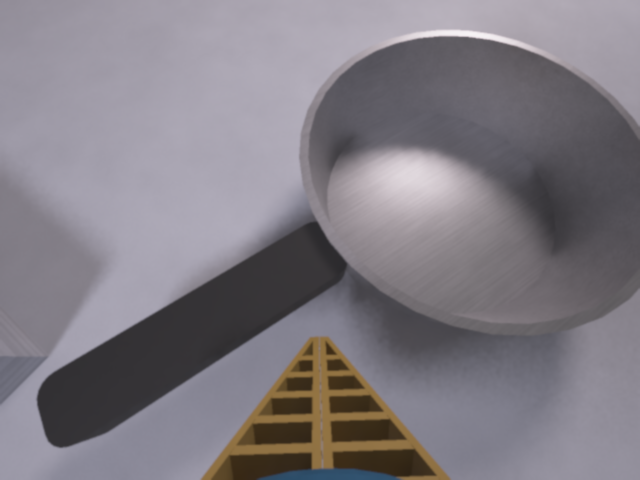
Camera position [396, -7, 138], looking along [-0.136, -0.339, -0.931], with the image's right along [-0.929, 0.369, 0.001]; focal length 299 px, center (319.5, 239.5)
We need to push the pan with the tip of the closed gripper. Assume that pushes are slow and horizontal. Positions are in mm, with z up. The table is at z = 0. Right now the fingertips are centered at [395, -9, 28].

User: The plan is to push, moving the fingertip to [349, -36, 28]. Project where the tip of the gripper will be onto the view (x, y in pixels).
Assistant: [402, 237]

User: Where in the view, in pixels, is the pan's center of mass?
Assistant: [435, 195]

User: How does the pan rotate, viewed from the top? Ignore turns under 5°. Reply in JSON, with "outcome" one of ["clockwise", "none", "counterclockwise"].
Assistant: {"outcome": "none"}

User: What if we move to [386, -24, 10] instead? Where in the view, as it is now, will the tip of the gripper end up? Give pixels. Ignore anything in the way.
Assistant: [325, 307]

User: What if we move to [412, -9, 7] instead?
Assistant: [280, 368]
